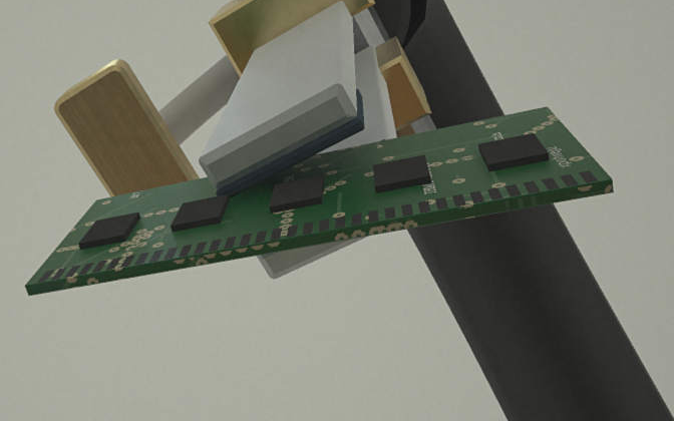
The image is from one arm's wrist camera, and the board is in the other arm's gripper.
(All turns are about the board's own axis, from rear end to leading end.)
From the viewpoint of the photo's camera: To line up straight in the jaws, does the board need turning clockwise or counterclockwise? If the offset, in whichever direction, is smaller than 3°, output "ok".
counterclockwise
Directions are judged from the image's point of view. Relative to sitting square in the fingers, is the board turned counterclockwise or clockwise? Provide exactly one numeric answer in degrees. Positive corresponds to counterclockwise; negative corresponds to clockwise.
-16
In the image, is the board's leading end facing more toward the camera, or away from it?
toward
